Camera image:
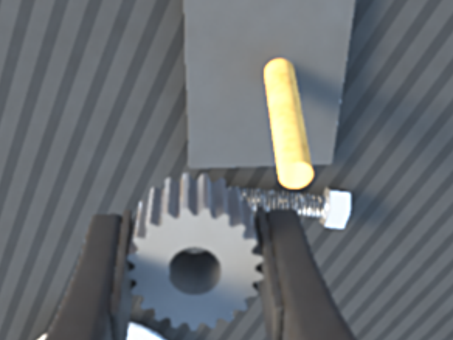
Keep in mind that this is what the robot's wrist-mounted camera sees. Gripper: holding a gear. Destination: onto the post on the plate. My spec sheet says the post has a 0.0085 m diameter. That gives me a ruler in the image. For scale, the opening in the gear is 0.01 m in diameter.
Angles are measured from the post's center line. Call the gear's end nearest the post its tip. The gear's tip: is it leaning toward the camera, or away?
away
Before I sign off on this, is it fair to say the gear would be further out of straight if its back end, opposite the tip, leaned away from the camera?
No
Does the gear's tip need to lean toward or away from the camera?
It needs to lean toward the camera.
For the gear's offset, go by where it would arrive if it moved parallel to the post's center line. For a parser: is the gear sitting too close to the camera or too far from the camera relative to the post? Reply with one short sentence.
It is too close to the camera.
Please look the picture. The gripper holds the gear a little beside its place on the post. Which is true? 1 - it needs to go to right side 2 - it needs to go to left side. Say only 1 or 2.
1
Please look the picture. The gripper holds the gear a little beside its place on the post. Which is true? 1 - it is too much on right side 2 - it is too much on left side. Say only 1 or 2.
2
